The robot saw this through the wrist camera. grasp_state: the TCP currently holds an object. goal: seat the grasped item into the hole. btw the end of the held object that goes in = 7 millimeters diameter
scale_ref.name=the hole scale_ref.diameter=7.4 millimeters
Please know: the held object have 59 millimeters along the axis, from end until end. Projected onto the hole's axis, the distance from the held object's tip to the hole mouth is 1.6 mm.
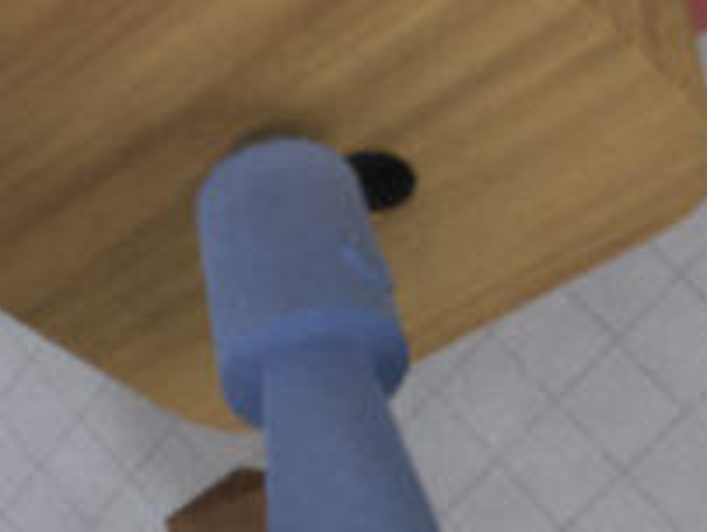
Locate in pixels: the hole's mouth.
(370,182)
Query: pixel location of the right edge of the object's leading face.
(313,153)
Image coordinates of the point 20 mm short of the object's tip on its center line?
(312,353)
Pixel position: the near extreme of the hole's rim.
(372,149)
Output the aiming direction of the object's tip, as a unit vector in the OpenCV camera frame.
[-0.18, -0.64, 0.75]
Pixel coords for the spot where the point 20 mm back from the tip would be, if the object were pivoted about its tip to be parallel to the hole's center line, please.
(256,371)
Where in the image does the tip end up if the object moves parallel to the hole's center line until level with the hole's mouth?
(269,142)
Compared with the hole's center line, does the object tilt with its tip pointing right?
no
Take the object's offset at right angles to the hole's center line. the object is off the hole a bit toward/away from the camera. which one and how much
toward, 4.2 mm
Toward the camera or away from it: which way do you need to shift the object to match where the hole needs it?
Away
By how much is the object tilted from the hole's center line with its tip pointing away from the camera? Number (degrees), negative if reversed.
5
